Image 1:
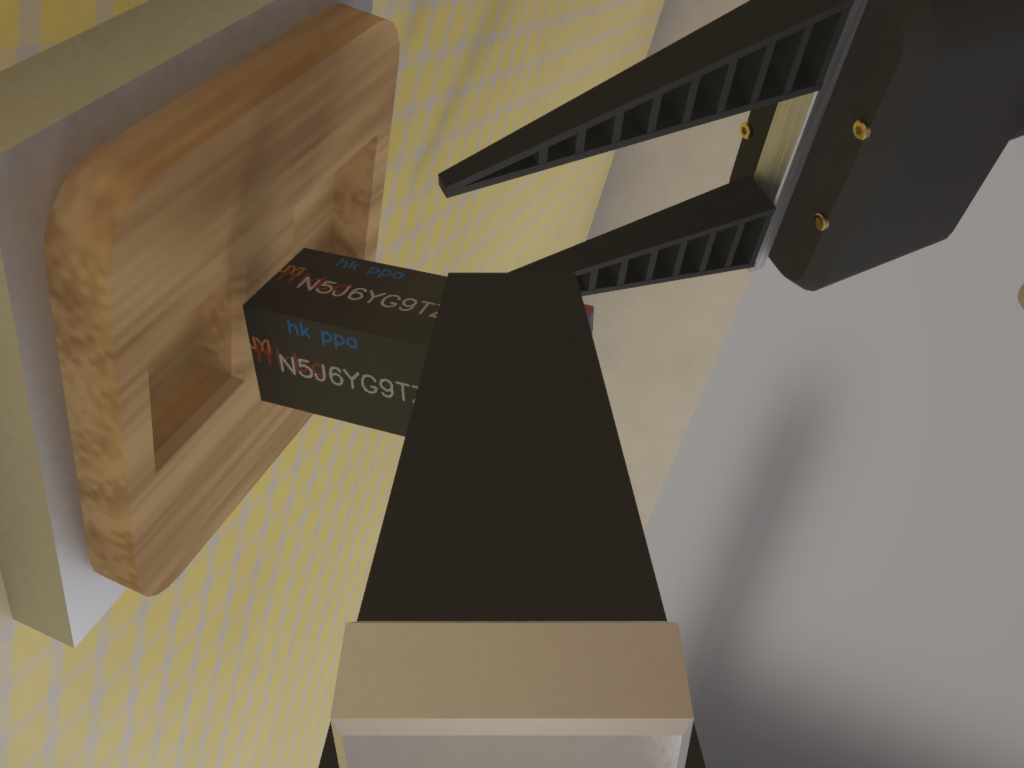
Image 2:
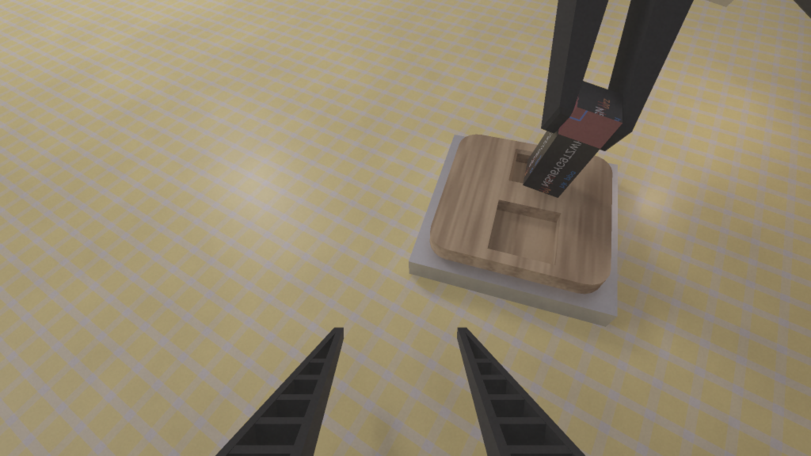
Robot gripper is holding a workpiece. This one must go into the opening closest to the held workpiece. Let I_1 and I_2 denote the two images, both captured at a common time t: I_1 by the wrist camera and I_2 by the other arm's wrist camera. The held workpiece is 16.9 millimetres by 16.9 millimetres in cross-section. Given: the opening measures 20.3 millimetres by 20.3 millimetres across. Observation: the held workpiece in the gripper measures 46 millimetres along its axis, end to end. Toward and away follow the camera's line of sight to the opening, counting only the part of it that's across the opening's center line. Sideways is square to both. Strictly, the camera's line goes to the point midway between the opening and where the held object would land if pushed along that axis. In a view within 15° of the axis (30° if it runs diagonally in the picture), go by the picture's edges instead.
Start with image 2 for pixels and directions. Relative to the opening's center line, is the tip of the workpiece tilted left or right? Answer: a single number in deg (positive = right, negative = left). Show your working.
Tip at (542, 178)
30 mm back along its center line: (577, 132)
If it were straight, that would be at (561, 128)
The difference has a component of 15.7 px right
At about 2.62 px/mm, that's 15.7 / 2.62 = 6.0 mm
Its tail end leans asin(6.0 / 30) = 12° that way, so its tip points left
Final answer: -12

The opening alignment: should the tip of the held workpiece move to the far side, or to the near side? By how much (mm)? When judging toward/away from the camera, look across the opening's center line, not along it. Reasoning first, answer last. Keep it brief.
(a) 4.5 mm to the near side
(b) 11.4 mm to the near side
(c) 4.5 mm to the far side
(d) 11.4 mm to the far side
Image 2: tip at (542, 178), opening at (535, 168)
Image 1: tip at (281, 323), opening at (201, 367)
Let g be the gap along the axis, d the offset away from image 2's camera, and s the offset to the right in image 2
s ≈ 4.4 mm
In image 2 it looks -3.6 mm out along the axis: 0.72 g + 0.69 d - 0.01 s = -3.6
In image 1 it looks 7.9 mm out along the axis: 0.91 g - 0.32 d - 0.27 s = 7.9
Solving: g = 6.0 mm, d = -11.4 mm
Final answer: d

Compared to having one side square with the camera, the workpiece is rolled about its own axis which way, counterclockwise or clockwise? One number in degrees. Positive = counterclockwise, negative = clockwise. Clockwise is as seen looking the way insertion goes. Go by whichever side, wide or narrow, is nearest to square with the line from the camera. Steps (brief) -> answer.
Across its tip, its midline runs from (525, 172) to (559, 184)
Square to the camera, that would run from (526, 168) to (558, 188)
So it's rolled about 19° counterclockwise
Final answer: 19
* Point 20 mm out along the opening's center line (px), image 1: (324, 419)
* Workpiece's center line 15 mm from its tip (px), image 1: (371, 343)
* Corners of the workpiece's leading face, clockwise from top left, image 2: (527, 160), (561, 172), (557, 198), (522, 185)
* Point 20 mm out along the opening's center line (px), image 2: (546, 137)
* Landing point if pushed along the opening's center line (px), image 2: (539, 187)
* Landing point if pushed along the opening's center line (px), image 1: (246, 309)

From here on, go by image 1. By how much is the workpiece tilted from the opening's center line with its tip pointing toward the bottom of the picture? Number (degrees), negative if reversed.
8

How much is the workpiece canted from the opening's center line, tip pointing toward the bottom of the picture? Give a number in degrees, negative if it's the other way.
8
